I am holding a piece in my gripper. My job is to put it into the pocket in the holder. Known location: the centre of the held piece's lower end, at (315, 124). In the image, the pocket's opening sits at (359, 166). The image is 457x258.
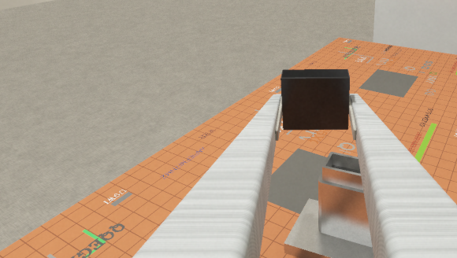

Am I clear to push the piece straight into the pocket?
Not yet. Turn the piece 21 degrees clockwise, as seen from its top. Shift the piece 22 mm right and 3 mm towards the camera. Then push it straight in.
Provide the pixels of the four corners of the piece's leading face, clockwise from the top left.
(285, 120), (345, 120), (347, 129), (284, 130)
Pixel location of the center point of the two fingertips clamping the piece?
(315, 97)
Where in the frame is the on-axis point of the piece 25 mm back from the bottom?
(315, 77)
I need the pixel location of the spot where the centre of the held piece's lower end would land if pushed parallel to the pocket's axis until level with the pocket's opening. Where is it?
(316, 161)
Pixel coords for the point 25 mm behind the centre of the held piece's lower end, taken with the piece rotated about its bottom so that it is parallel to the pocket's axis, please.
(315, 77)
